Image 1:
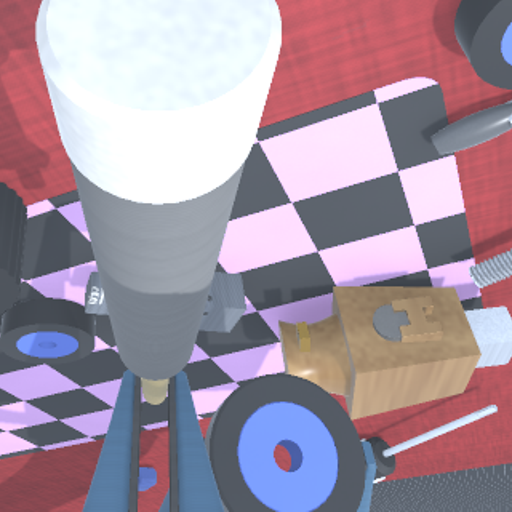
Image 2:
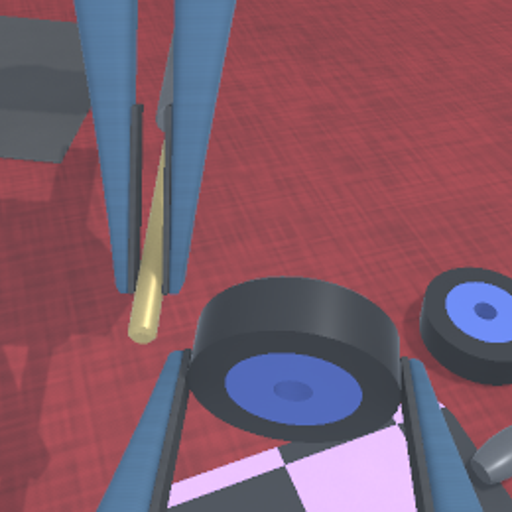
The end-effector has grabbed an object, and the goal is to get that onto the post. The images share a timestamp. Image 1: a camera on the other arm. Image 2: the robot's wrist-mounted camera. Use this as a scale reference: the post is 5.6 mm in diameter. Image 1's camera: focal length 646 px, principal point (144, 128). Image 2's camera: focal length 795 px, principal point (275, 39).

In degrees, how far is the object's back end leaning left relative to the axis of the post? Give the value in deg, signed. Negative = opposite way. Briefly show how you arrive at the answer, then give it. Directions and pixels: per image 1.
Leading end at (288, 455)
10 mm back along its center line: (277, 459)
If it were straight, that would be at (280, 457)
The difference has a component of 3.1 px left
At about 4.24 px/mm, that's 3.1 / 4.24 = 0.7 mm
Its back end leans asin(0.7 / 10) = 4° that way, so its leading end points right
=> 4

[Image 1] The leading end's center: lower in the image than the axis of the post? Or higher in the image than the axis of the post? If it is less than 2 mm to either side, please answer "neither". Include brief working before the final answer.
Leading end at (288, 455), post at (154, 391)
Gap along the axis ≈ 5.2 mm
Pushed straight on, it lands at (292, 454)
Its miss has a component of 62.9 px down in the image
Scale that way ≈ 4.96 px/mm
Offset = 62.9 / 4.96 = 12.7 mm
=> lower

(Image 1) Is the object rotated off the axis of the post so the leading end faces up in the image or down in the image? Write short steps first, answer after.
Leading end at (288, 455)
10 mm back along its center line: (277, 459)
If it were straight, that would be at (280, 457)
The difference has a component of 1.8 px down in the image
At about 4.77 px/mm, that's 1.8 / 4.77 = 0.4 mm
Its back end leans asin(0.4 / 10) = 2° that way, so its leading end points up in the image
=> up
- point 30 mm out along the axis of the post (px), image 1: (154, 407)
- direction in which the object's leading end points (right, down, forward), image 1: [0.06, -0.52, -0.85]
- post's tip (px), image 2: (141, 338)
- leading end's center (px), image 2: (298, 334)
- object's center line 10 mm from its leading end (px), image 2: (293, 389)
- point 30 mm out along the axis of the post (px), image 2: (111, 511)
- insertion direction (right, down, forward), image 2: [0.03, -0.65, 0.76]
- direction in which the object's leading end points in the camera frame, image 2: [0.10, -0.61, 0.78]
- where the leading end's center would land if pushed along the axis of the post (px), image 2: (298, 307)

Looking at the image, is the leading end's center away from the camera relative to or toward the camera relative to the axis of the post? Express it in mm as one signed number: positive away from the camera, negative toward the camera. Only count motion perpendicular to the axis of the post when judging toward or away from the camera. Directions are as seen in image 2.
-15.2

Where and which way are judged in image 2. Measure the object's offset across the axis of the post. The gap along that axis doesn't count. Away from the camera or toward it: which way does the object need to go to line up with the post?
away
